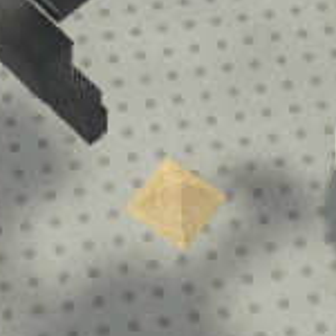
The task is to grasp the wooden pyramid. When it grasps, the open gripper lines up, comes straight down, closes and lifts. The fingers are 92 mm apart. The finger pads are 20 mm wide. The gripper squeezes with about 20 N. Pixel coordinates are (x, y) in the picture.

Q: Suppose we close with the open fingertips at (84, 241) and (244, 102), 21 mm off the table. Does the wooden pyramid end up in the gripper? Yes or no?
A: No
